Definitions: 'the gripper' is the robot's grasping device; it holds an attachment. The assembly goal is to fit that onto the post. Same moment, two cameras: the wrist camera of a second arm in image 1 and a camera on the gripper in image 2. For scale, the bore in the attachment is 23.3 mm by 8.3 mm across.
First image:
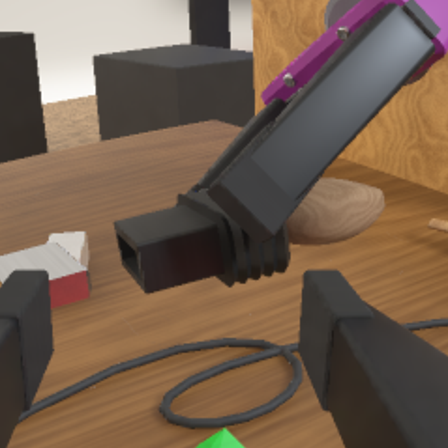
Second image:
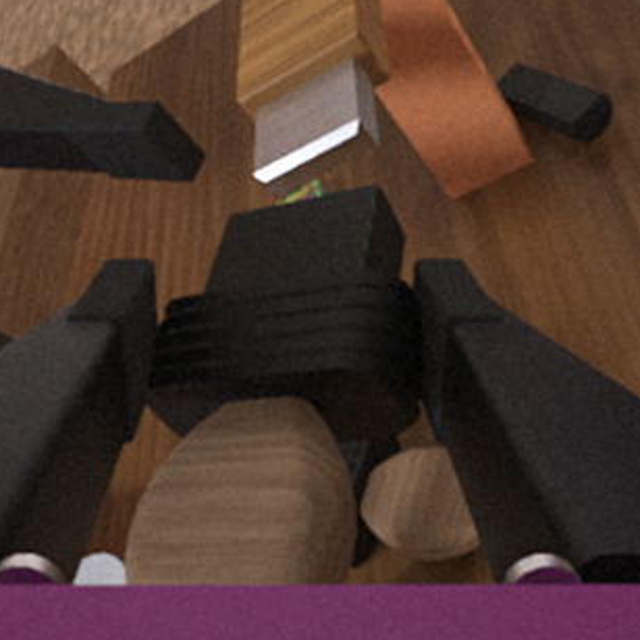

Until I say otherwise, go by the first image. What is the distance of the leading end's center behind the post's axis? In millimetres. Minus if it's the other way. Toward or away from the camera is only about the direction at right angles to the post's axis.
-0.4

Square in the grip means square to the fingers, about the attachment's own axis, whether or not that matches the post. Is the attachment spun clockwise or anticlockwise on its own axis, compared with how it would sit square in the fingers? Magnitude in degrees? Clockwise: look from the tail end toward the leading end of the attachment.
26° anticlockwise

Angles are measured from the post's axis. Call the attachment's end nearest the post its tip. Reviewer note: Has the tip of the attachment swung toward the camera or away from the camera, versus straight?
The tip has swung 12° away from the camera.

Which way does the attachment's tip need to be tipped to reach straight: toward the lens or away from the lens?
Toward the lens, by 12°.

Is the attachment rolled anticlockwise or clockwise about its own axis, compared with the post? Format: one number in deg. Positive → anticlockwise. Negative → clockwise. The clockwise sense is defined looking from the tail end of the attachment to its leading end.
-8

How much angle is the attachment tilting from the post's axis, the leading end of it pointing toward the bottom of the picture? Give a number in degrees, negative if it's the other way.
-1

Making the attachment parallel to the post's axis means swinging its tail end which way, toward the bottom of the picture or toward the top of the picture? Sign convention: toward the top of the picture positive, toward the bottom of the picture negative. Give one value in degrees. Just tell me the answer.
1

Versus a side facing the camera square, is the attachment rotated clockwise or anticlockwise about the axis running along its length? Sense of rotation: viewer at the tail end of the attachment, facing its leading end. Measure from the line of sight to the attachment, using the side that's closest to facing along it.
Anticlockwise
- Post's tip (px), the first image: [76, 266]
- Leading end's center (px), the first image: [128, 255]
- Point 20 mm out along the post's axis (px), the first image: [144, 247]
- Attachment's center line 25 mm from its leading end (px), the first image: [215, 234]
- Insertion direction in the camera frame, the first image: [-0.87, 0.28, -0.40]
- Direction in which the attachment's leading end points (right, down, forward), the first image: [-0.94, 0.26, -0.21]
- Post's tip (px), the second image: [315, 166]
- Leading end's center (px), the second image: [316, 226]
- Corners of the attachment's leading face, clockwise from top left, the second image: [226, 213], [379, 181], [408, 239], [262, 264]
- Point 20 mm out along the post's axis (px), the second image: [318, 244]
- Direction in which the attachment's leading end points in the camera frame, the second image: [0.20, -0.78, 0.59]
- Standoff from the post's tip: 14.7 mm
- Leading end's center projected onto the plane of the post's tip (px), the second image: [314, 170]
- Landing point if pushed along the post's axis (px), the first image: [77, 269]

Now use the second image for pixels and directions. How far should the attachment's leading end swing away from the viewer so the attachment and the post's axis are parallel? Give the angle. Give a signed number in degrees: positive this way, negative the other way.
2

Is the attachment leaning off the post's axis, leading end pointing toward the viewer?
Yes
